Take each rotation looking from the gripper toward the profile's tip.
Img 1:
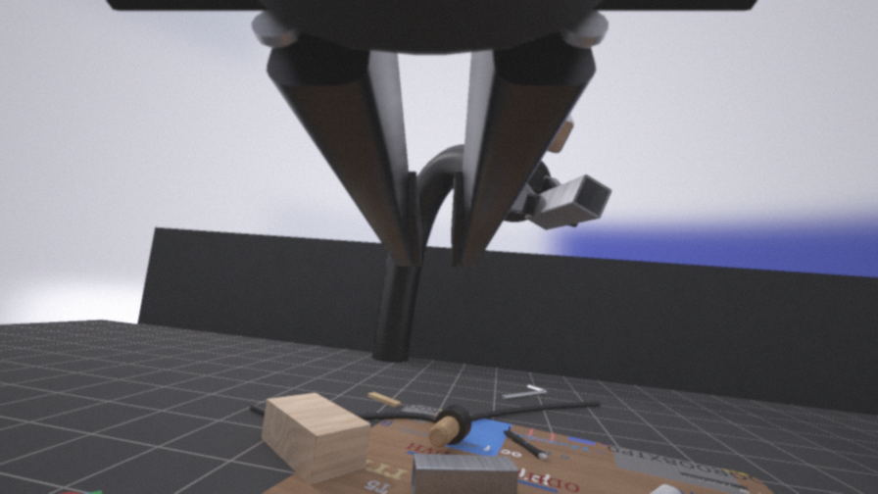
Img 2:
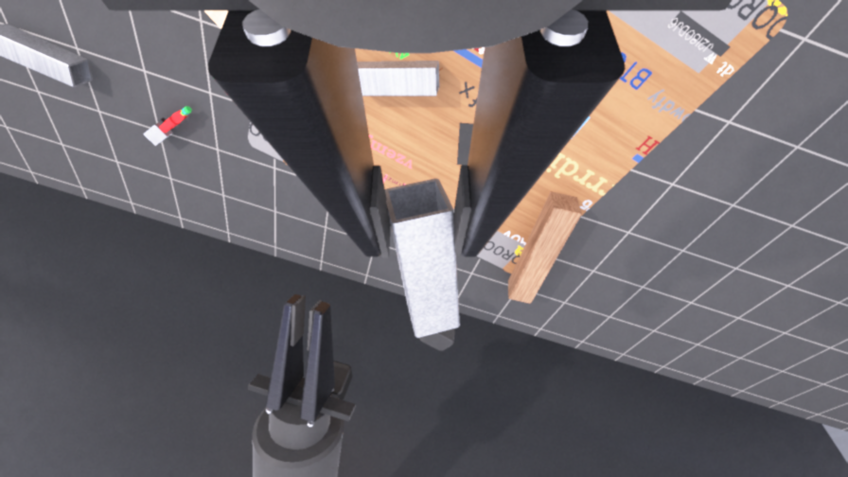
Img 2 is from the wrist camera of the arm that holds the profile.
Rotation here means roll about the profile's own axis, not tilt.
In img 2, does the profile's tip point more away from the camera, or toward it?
Away
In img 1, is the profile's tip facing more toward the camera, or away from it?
Toward
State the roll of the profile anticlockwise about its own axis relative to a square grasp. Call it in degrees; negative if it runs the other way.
13
